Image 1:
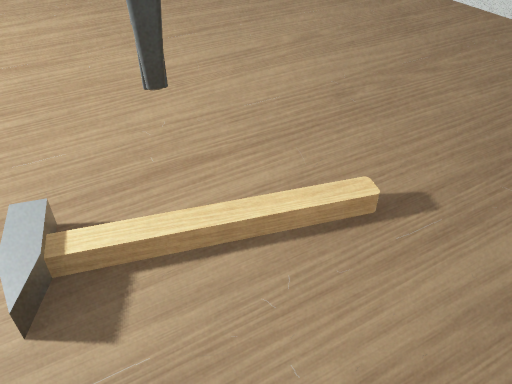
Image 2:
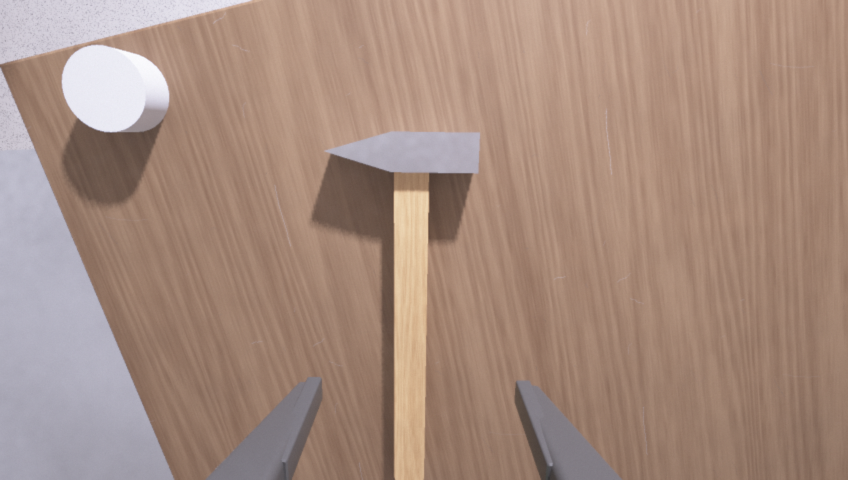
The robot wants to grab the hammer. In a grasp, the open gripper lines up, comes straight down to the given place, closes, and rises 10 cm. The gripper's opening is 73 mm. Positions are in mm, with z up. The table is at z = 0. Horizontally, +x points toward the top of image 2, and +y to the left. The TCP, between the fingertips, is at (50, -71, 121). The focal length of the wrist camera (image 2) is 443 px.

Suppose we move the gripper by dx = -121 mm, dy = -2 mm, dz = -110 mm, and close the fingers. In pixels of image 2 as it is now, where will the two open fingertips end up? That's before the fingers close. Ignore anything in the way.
(370, 456) and (476, 458)

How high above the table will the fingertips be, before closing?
11 mm

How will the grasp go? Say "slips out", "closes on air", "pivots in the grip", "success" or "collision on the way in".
pivots in the grip
